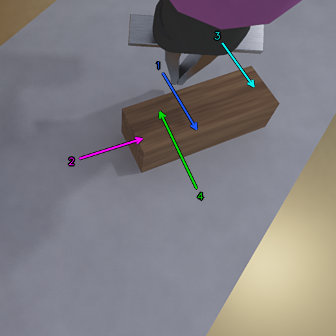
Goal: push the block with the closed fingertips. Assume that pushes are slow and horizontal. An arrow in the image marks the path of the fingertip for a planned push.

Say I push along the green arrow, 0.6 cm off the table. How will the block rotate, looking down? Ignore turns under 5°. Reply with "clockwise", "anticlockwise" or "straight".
clockwise
